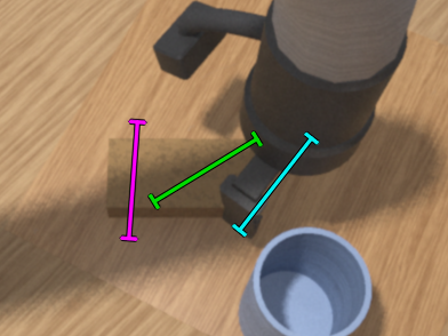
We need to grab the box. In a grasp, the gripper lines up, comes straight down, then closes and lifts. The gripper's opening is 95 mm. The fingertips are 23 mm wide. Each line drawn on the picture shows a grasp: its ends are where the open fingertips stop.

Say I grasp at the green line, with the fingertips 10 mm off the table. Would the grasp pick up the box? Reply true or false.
false
